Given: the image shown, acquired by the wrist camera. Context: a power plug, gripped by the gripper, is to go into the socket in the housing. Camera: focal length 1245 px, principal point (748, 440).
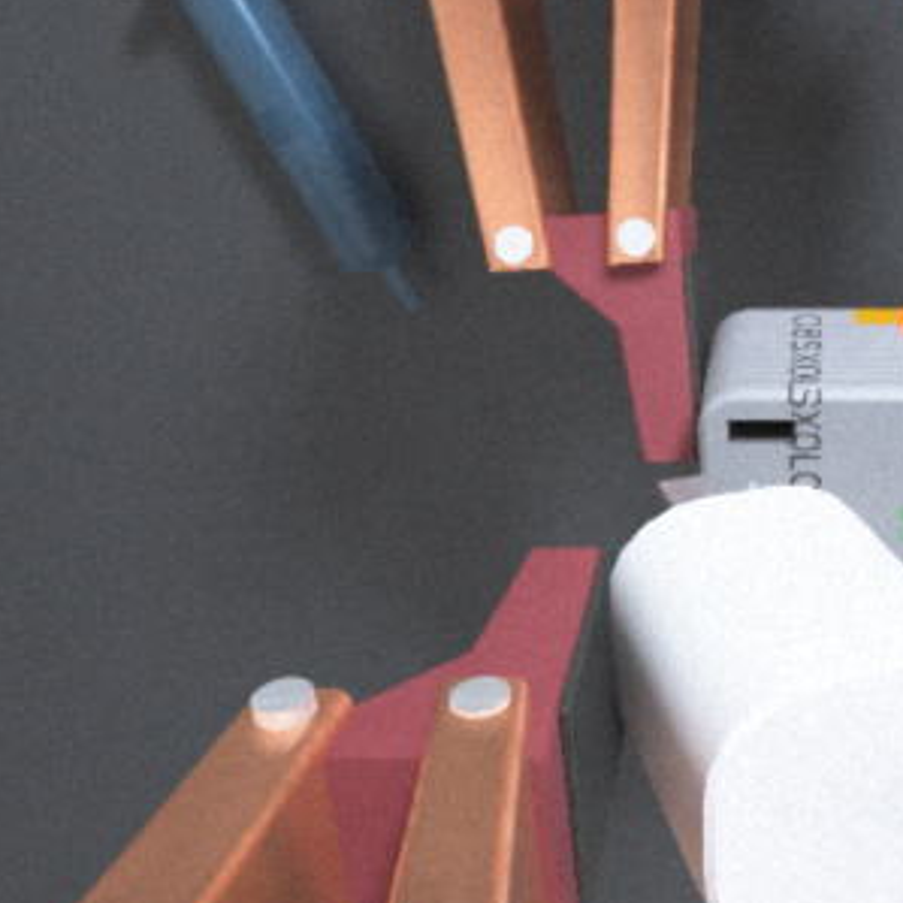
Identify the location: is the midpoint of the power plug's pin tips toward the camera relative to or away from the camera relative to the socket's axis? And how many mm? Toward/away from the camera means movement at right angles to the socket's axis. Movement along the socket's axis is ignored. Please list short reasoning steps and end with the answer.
Tip at (684, 532), socket at (763, 475)
Gap along the axis ≈ 10.1 mm
Pushed straight in, it lands at (692, 481)
Its miss has a component of 14.0 px away from the camera
Scale that way ≈ 6.7 px/mm
Offset = 14.0 / 6.7 = 2.1 mm
=> 2.1 mm away
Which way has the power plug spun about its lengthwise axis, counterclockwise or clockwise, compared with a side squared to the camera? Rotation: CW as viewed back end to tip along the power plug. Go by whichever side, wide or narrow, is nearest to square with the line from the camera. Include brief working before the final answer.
Across its tip, its midline runs from (658, 537) to (710, 528)
Square to the camera, that would run from (661, 547) to (707, 517)
So it's rolled about 28° clockwise
=> clockwise
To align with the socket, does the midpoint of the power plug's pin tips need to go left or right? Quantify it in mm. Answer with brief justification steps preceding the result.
Tip at (684, 532), socket at (763, 475)
Gap along the axis ≈ 10.1 mm
Pushed straight in, it lands at (692, 481)
Its miss has a component of 69.5 px left
Scale that way ≈ 8.27 px/mm
Offset = 69.5 / 8.27 = 8.4 mm
=> 8.4 mm right
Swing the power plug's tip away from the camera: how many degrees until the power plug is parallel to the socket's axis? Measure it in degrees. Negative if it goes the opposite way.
-13
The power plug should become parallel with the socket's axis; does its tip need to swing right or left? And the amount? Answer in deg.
22 degrees right
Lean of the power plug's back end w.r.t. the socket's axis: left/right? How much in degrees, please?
22 degrees right
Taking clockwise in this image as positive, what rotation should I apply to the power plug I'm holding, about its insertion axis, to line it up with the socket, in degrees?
-3°
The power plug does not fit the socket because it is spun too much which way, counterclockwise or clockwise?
clockwise
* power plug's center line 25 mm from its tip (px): (760, 645)
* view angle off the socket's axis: 36 degrees
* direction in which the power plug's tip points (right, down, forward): [-0.34, -0.38, 0.86]
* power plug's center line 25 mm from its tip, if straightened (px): (659, 690)
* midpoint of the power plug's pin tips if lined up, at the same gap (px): (759, 526)
